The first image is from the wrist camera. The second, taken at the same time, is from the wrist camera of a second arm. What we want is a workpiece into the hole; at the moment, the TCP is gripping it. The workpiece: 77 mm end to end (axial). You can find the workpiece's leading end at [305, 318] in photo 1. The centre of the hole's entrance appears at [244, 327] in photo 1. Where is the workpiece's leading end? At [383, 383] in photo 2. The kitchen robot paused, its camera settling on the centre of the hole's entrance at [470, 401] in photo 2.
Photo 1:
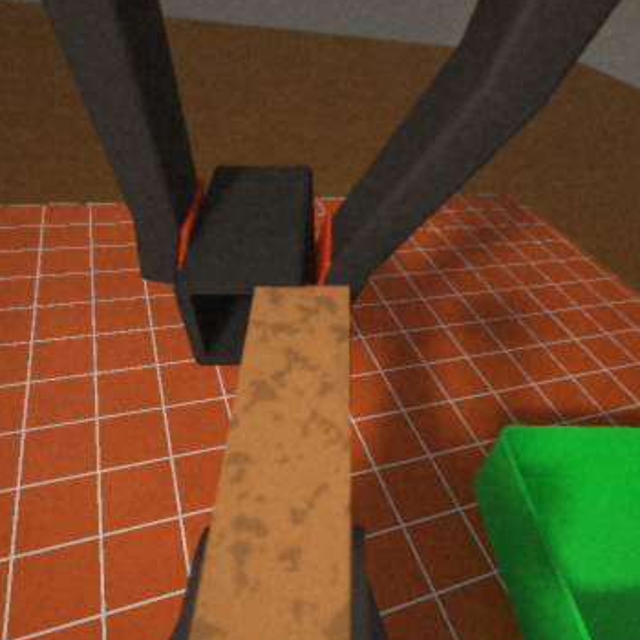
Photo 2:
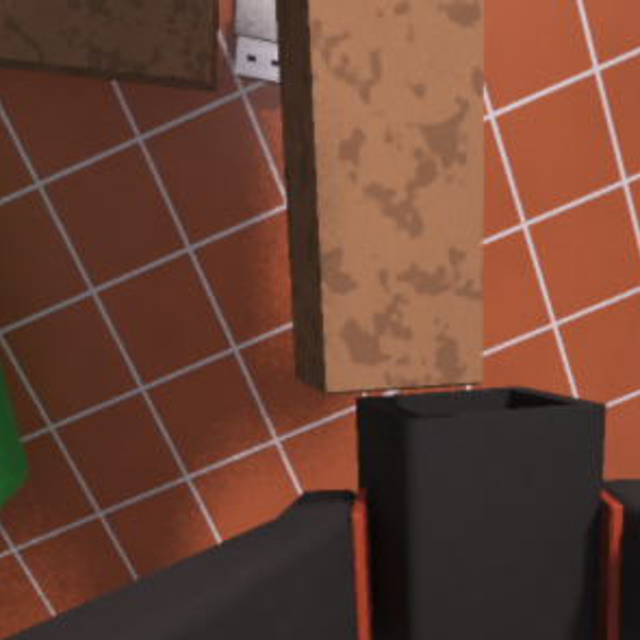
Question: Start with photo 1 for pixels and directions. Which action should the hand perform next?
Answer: Move the workpiece 14 mm left and 11 mm away from the camera. Then guide it straight in.

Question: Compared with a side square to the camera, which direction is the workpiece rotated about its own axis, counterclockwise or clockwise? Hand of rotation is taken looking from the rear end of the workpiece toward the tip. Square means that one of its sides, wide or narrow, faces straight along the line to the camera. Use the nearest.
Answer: counterclockwise

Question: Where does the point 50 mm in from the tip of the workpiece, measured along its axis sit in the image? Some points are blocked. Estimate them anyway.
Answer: [288, 531]

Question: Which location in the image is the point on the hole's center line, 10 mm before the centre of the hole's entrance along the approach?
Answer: [238, 358]

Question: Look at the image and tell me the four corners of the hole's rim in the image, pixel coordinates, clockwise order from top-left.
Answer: [188, 294], [286, 294], [293, 357], [207, 357]

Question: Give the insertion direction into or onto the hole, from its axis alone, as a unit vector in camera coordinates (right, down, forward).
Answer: [0.00, -0.70, 0.71]

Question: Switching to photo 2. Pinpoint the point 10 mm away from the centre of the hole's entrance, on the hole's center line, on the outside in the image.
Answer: [470, 333]

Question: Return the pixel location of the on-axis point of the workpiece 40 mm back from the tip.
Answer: [374, 61]

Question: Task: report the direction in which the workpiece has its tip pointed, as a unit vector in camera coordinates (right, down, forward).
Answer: [0.04, 0.96, 0.26]

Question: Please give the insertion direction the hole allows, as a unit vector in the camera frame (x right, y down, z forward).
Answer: [0.04, 0.96, 0.26]

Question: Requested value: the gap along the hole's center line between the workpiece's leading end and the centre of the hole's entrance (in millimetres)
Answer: 4 mm

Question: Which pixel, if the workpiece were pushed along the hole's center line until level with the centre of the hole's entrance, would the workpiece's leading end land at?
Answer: [383, 414]

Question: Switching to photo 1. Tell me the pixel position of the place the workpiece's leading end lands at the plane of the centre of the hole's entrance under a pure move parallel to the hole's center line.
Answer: [306, 305]
